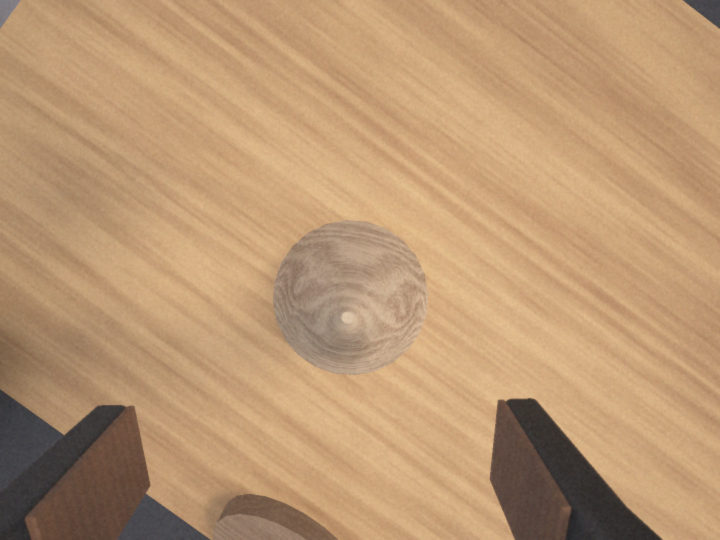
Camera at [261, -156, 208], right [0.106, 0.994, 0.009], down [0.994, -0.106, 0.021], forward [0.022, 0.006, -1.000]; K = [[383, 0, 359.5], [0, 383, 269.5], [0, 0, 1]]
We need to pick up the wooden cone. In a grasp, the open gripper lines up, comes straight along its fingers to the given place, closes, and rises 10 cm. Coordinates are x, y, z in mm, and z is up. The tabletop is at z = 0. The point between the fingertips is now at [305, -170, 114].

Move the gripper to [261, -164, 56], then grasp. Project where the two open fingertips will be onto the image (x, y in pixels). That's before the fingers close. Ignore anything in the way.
[227, 266] and [446, 263]

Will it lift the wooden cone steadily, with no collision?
No.
